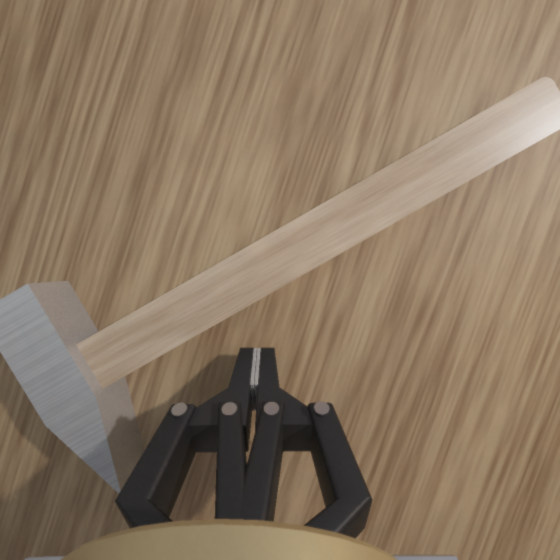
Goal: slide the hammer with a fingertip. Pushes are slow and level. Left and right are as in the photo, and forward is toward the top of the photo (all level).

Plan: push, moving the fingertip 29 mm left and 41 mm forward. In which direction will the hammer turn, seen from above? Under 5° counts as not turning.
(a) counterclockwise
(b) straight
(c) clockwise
a

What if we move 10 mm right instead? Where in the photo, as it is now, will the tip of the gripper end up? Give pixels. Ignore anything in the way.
(284, 360)

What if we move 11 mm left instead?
(230, 360)
